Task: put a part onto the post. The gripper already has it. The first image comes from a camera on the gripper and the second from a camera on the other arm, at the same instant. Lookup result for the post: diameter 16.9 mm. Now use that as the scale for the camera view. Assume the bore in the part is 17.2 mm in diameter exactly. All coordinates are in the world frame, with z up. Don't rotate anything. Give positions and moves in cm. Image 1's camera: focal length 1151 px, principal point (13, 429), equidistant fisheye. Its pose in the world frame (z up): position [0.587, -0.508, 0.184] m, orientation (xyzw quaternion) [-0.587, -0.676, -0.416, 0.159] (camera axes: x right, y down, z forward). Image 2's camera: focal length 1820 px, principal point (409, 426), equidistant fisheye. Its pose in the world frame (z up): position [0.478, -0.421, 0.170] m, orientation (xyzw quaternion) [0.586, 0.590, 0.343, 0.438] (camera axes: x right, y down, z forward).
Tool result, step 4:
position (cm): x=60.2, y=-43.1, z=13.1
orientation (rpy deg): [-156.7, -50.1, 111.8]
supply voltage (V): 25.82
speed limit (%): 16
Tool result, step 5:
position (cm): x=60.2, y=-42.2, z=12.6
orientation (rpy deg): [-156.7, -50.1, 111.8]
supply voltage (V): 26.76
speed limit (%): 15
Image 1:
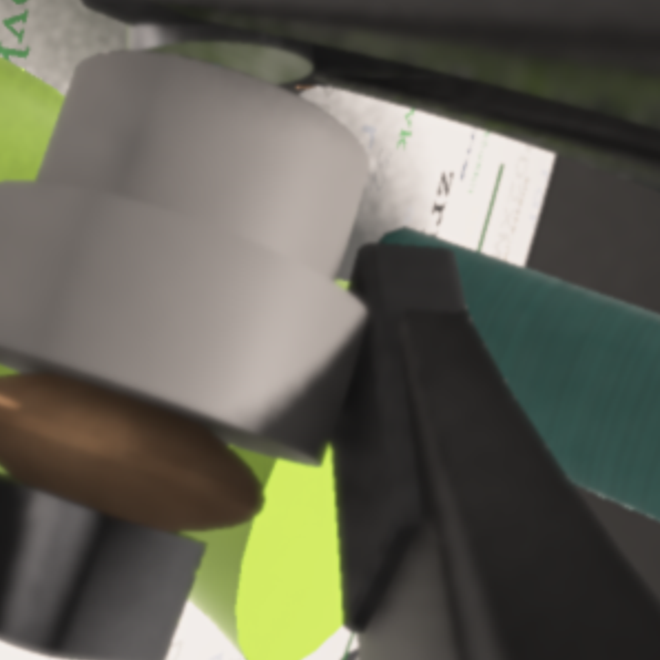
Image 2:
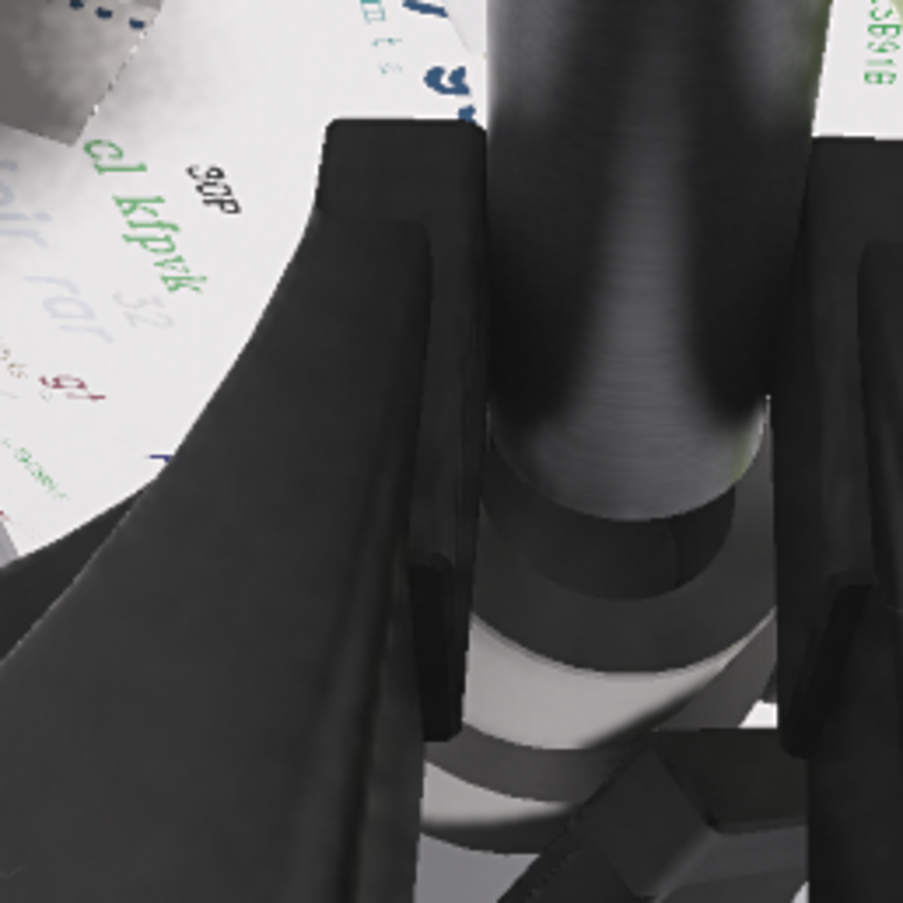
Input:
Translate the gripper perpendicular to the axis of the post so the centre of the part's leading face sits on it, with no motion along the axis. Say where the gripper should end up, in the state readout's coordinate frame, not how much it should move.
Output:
x=60.2, y=-42.1, z=12.5
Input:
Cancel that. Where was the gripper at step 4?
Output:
x=60.2, y=-43.1, z=13.1
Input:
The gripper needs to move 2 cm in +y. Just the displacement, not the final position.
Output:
x=0.0, y=2.0, z=0.0
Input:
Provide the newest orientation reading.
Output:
[-156.7, -50.1, 111.8]
